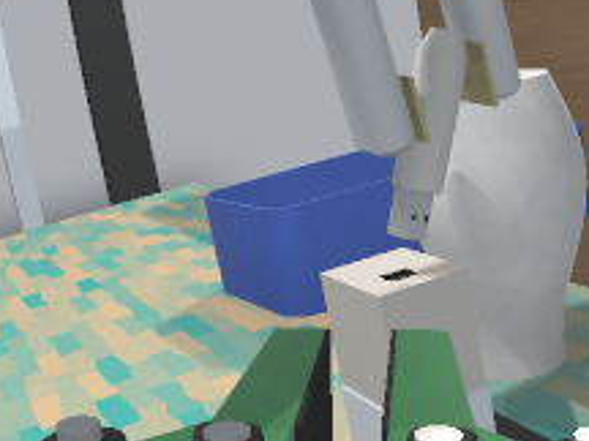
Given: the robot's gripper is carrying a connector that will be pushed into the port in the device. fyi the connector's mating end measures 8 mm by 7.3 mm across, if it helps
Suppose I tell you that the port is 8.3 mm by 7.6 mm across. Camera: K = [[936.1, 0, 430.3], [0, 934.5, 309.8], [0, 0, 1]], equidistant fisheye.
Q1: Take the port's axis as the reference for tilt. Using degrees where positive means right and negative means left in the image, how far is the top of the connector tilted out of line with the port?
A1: 20°
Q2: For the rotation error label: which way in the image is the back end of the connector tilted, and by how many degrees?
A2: Right, 20°
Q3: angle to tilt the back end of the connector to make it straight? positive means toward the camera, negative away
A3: +8°
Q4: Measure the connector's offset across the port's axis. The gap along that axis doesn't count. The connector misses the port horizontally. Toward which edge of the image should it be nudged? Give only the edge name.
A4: left
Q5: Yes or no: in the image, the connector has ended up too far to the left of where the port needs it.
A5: No
